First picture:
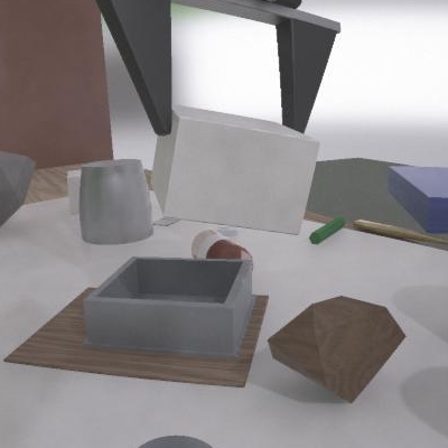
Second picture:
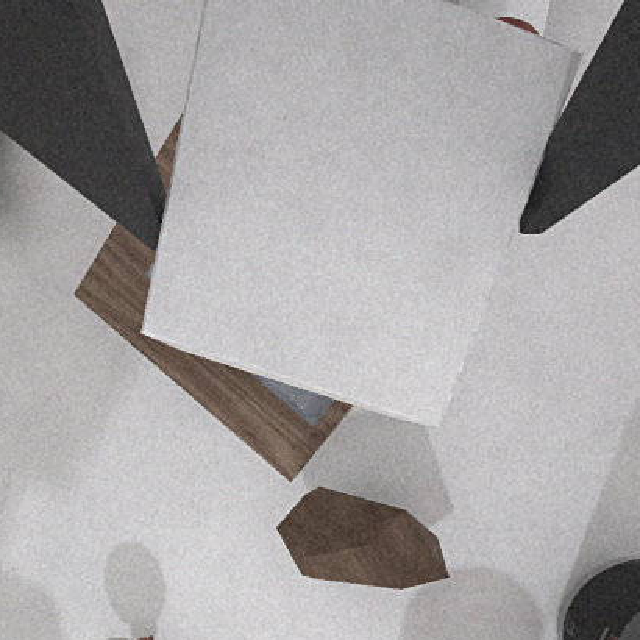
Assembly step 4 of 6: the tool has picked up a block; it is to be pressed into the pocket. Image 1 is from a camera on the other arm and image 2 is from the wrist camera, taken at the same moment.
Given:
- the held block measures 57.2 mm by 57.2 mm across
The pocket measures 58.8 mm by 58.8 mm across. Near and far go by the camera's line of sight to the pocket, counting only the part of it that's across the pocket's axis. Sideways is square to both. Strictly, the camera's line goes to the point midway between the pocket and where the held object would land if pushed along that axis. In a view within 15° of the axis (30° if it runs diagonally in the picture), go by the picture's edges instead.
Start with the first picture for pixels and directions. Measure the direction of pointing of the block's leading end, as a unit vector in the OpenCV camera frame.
[-0.13, 0.92, 0.37]
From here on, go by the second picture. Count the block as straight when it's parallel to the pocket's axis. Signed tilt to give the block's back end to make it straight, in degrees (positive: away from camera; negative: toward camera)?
+12°
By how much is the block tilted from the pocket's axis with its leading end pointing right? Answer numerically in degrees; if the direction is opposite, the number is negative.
-6
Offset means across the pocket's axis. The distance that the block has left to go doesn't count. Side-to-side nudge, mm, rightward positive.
-7.7 mm
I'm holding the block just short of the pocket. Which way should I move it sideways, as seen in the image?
Left.
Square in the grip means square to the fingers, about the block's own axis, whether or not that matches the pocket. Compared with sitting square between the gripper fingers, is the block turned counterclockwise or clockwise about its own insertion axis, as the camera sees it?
Clockwise
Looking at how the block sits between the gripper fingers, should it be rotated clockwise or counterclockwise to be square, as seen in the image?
Counterclockwise
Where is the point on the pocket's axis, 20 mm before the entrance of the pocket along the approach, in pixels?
(277, 213)
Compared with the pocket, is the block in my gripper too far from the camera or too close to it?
It's too close to the camera.
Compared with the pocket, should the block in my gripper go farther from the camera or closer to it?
It should go farther from the camera.
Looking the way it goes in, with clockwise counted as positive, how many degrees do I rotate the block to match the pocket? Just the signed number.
+22
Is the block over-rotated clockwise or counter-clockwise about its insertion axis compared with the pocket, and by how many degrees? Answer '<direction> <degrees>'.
counter-clockwise 22
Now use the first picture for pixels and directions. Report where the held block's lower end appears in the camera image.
(218, 206)
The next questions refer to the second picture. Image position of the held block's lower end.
(327, 261)
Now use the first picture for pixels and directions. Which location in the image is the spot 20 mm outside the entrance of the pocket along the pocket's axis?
(172, 238)
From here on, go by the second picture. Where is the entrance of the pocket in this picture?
(290, 246)
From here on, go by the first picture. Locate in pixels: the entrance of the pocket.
(174, 278)
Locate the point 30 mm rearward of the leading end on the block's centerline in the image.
(231, 141)
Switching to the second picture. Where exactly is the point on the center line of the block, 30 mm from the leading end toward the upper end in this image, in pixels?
(339, 221)
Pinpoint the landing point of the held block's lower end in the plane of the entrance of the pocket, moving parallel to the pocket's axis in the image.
(339, 310)
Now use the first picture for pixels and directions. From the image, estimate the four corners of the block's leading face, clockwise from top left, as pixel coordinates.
(151, 183), (259, 198), (297, 235), (164, 217)
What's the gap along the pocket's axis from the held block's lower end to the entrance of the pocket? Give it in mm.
36.1 mm
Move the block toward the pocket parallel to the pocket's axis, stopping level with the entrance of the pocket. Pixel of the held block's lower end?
(221, 283)
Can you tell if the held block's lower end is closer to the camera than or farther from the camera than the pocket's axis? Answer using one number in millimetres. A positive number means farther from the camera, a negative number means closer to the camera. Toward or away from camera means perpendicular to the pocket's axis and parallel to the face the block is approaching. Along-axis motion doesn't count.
-9.9
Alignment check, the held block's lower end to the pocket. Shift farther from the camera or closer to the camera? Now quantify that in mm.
farther, 9.9 mm
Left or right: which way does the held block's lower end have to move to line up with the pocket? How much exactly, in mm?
left, 22.0 mm
